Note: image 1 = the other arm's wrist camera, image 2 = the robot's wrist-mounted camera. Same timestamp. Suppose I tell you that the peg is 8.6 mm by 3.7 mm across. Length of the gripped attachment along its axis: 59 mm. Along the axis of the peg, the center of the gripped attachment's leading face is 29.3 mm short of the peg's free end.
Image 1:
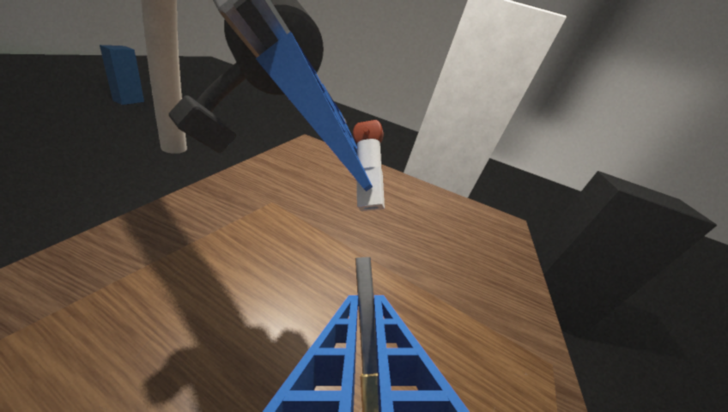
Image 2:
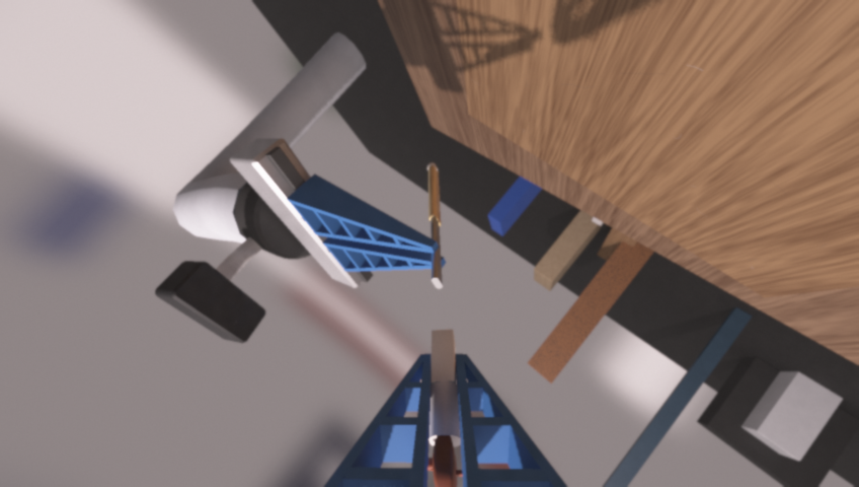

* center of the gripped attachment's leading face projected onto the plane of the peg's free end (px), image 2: (441, 291)

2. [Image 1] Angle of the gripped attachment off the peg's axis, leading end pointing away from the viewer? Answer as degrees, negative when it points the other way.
3

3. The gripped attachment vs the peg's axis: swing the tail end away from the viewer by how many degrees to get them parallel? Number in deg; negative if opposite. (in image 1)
3
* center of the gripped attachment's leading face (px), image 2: (443, 338)
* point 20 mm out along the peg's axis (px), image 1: (360, 223)
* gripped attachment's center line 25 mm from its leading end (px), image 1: (369, 169)
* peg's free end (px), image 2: (437, 283)

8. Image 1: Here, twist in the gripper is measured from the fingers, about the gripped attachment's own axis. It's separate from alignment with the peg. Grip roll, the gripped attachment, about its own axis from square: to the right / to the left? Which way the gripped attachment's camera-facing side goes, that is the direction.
right

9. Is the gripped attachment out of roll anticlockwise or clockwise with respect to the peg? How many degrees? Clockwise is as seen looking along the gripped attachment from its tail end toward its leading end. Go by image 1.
19° clockwise
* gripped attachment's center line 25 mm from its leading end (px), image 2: (444, 392)

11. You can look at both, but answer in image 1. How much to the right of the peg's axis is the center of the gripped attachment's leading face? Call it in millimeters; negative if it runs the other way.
7

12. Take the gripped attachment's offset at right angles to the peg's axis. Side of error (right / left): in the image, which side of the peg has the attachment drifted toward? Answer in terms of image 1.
Right
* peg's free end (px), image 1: (362, 257)
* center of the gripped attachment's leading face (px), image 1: (371, 208)
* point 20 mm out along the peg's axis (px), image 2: (438, 313)
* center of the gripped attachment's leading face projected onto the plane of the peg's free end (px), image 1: (375, 256)

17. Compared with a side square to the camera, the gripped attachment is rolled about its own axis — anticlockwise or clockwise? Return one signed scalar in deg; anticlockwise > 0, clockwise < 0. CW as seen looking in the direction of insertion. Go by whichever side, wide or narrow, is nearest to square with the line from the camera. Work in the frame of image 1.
-11

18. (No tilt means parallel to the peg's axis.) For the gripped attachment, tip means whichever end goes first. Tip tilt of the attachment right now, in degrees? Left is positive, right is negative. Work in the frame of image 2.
-2°

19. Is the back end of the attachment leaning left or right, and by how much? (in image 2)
Left, 2°
